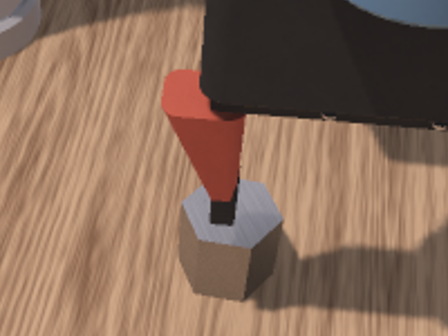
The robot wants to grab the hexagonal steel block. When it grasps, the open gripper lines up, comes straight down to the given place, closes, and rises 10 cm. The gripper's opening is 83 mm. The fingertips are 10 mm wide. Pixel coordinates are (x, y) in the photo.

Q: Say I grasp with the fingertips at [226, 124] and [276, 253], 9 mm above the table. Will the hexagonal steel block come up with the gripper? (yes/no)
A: no
